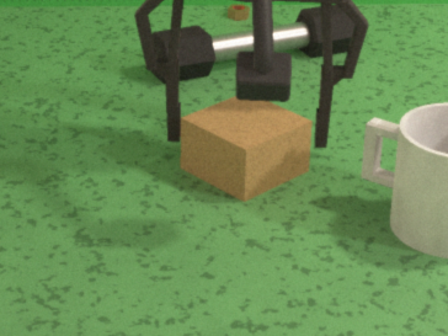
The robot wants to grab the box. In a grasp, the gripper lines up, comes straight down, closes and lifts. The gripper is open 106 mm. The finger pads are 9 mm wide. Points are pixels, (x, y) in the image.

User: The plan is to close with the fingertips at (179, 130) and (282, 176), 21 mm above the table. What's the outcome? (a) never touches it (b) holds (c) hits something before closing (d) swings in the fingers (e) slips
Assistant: b
